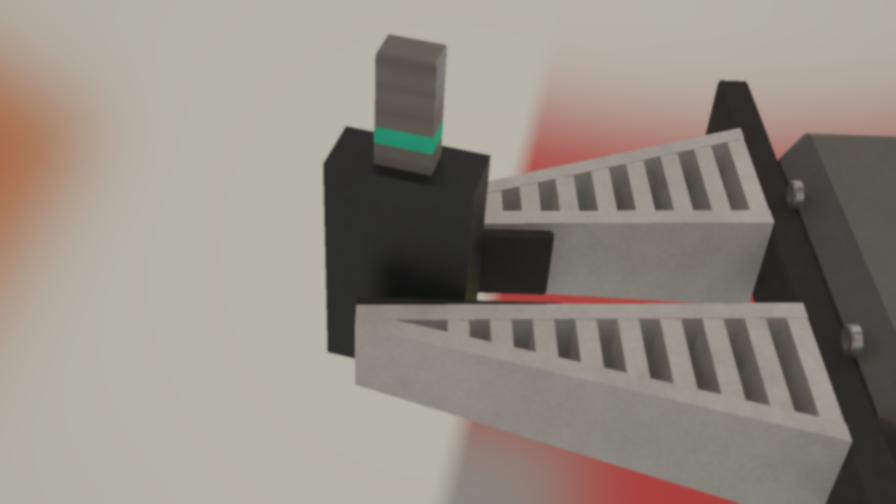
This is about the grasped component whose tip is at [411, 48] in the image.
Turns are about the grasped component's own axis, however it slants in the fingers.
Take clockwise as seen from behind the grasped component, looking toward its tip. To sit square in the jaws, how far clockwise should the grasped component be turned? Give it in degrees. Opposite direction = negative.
16
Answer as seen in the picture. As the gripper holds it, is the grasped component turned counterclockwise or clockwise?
Clockwise
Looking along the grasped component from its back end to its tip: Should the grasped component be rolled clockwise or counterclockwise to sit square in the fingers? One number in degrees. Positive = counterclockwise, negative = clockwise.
-16
